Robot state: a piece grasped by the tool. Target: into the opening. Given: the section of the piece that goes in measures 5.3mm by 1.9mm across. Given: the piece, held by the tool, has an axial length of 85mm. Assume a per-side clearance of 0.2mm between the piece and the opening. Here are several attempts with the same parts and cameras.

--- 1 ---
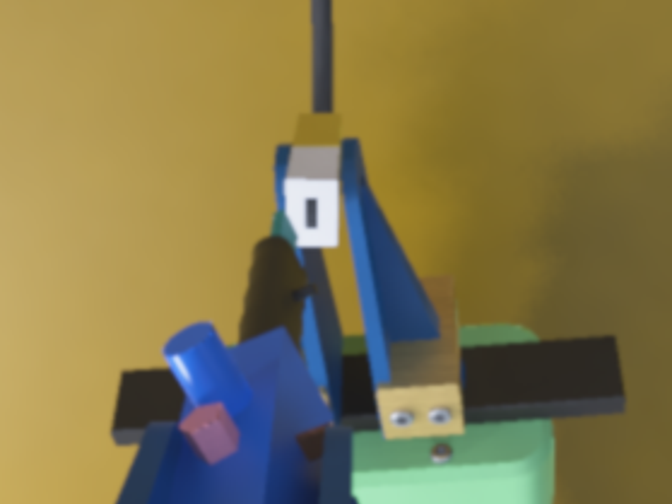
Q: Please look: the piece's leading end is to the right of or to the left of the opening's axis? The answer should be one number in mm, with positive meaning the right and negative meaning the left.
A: -4
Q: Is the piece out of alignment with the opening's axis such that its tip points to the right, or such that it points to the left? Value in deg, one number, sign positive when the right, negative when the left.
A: -1
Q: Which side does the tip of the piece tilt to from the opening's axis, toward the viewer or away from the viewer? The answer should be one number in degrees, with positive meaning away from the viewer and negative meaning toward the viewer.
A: -1
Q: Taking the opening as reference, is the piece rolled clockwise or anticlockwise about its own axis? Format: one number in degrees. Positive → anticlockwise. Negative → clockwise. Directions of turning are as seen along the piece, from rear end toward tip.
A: 25
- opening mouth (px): x=311, y=213

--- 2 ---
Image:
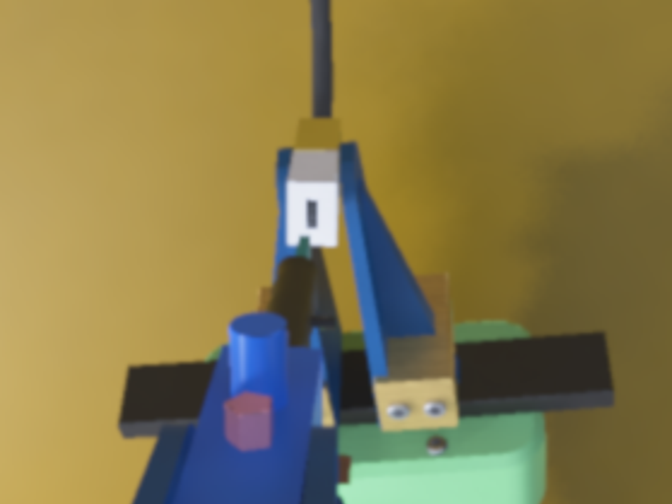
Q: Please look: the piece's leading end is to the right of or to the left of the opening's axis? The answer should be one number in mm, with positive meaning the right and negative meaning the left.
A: 0
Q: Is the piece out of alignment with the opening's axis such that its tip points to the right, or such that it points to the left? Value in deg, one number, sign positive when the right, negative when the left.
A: 2
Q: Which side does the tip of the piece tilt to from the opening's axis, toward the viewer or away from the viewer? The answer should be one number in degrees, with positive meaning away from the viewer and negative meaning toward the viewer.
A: 3
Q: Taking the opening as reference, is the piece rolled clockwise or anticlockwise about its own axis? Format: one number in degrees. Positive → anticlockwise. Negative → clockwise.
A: 0
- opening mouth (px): x=311, y=214

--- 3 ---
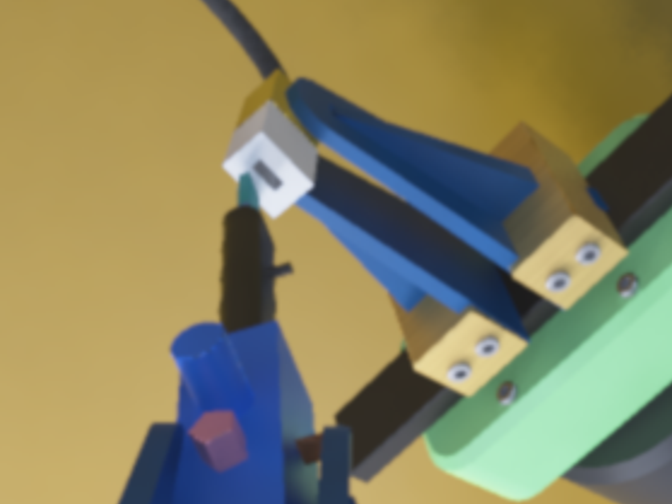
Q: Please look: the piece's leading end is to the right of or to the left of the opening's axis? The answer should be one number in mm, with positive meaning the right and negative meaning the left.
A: -2
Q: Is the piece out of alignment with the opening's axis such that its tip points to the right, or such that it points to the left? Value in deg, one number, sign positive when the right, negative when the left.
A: -7
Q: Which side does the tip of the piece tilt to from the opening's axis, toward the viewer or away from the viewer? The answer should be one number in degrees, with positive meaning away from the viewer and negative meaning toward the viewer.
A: -5
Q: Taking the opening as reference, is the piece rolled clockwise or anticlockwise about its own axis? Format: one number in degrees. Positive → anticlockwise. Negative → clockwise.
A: -25
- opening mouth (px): x=267, y=175

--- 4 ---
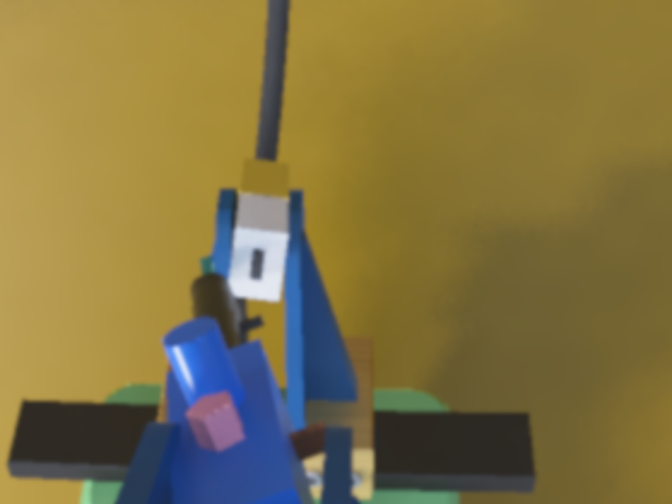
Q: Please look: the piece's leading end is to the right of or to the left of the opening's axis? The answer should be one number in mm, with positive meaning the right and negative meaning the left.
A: -7
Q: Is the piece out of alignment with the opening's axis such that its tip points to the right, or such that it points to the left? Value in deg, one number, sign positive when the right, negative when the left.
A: -6
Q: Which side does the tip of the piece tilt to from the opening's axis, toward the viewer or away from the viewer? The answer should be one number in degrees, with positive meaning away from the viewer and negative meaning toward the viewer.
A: 5
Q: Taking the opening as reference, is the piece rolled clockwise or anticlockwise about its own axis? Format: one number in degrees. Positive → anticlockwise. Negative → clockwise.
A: 26
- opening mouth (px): x=257, y=264

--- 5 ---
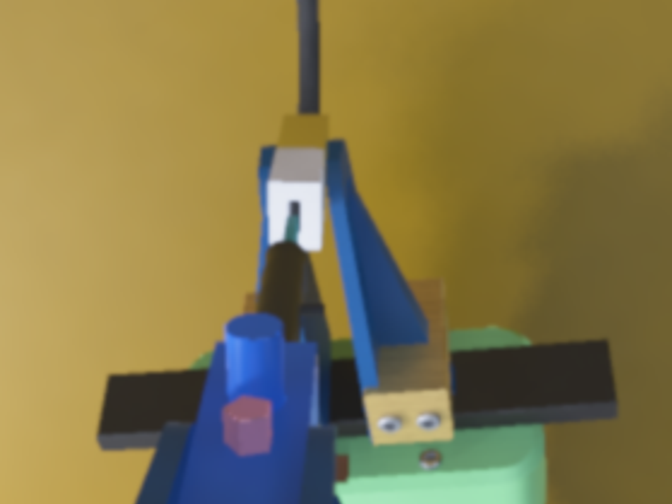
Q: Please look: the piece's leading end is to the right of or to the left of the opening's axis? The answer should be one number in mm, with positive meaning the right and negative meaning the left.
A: 0
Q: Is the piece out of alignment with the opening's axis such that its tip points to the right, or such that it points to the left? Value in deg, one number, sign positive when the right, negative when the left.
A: 0
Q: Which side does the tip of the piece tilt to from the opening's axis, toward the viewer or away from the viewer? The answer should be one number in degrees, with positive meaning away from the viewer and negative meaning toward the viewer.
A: 0
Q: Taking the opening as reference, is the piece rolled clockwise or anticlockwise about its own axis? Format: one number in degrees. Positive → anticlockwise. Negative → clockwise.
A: 0
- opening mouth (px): x=294, y=216

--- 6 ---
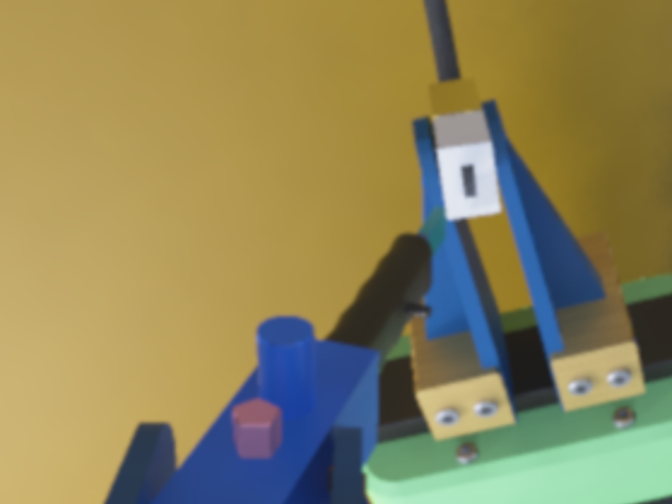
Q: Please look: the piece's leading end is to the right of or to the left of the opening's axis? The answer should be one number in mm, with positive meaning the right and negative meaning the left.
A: -5
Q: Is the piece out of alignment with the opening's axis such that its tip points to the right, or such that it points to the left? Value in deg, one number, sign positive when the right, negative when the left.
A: 19
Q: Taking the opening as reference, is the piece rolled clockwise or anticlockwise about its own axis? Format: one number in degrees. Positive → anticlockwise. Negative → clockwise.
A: -11
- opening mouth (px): x=469, y=181

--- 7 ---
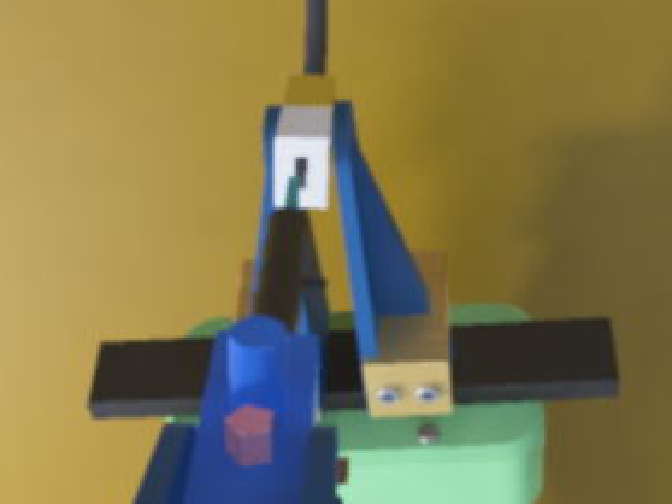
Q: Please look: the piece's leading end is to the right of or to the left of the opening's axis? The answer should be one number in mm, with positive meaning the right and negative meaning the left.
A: -1
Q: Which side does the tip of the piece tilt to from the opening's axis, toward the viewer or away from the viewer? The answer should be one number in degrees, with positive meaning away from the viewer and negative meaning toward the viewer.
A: -6
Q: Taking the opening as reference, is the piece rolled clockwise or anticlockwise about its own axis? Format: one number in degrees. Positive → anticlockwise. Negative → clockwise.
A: 0
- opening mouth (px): x=300, y=173

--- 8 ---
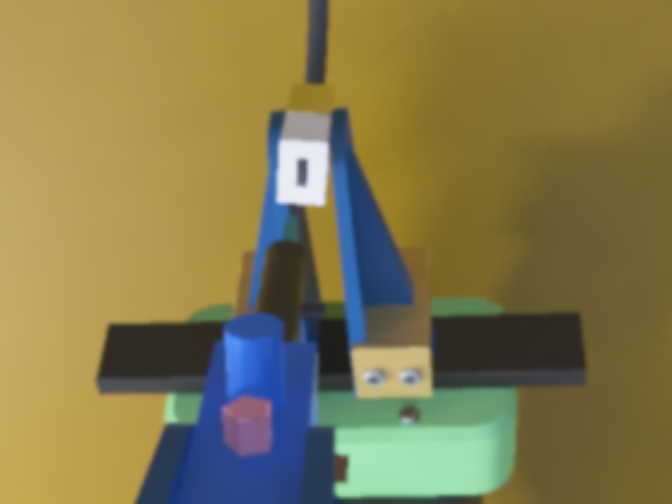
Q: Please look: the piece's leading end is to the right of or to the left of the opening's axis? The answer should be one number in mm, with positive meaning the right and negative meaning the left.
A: 0
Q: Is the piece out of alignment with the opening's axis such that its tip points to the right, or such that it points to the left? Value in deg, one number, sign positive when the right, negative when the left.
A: 0
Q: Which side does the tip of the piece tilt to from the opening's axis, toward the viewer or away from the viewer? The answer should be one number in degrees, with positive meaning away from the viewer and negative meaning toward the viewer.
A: 0
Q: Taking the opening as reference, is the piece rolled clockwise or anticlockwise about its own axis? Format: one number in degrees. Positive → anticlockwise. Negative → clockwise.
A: 3
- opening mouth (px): x=302, y=172
